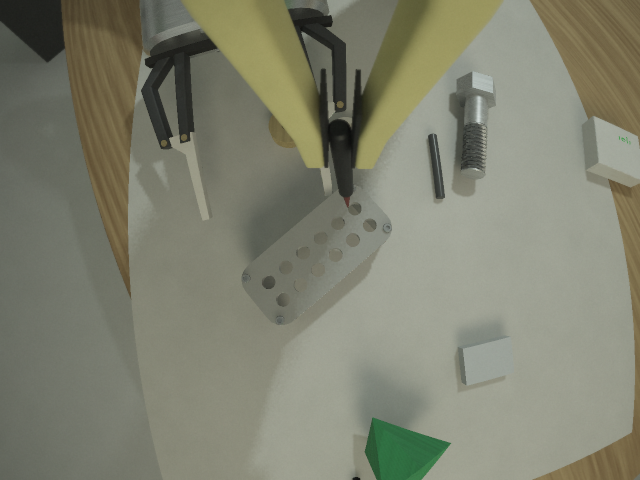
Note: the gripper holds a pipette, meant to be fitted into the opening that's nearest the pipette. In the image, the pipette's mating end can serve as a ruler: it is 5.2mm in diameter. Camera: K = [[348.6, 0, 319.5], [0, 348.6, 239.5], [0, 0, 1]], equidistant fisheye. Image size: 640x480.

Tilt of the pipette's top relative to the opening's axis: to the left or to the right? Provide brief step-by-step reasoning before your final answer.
Tip at [347, 206]
50 mm back along its center line: [345, 184]
If it were straight, that would be at [349, 180]
The difference has a component of 4.7 px to the left
At about 2.04 px/mm, that's 4.7 / 2.04 = 2.3 mm
Its top leans asin(2.3 / 50) = 3° that way, so its tip points to the right
So: left
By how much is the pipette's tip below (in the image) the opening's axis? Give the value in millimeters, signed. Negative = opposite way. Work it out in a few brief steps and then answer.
Tip at [347, 206], opening at [354, 208]
Gap along the axis ≈ 2.1 mm
Pushed straight in, it lands at [347, 207]
Its miss has a component of 1.0 px toward the top of the picture
Scale that way ≈ 1.53 px/mm
Offset = 1.0 / 1.53 = 0.7 mm
So: -0.7
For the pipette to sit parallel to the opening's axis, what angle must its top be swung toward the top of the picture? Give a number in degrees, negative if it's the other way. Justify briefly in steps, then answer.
Tip at [347, 206]
50 mm back along its center line: [345, 184]
If it were straight, that would be at [349, 180]
The difference has a component of 3.0 px toward the bottom of the picture
At about 1.93 px/mm, that's 3.0 / 1.93 = 1.6 mm
Its top leans asin(1.6 / 50) = 2° that way, so its tip points toward the top of the picture
So: 2
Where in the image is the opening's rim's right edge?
[361, 208]
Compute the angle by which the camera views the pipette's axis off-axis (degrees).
13 degrees
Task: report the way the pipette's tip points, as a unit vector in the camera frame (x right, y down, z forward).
[0.10, 0.13, 0.99]
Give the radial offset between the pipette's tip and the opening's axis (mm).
4.5 mm
